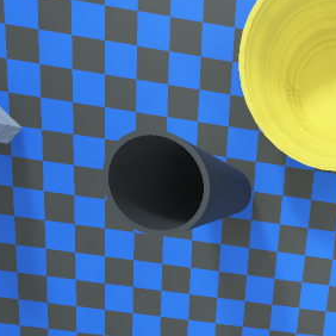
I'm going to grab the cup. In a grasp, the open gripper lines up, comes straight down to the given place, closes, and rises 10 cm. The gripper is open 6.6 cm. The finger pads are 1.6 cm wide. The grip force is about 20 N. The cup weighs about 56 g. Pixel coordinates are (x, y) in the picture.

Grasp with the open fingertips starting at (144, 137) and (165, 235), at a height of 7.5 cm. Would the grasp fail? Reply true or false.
false
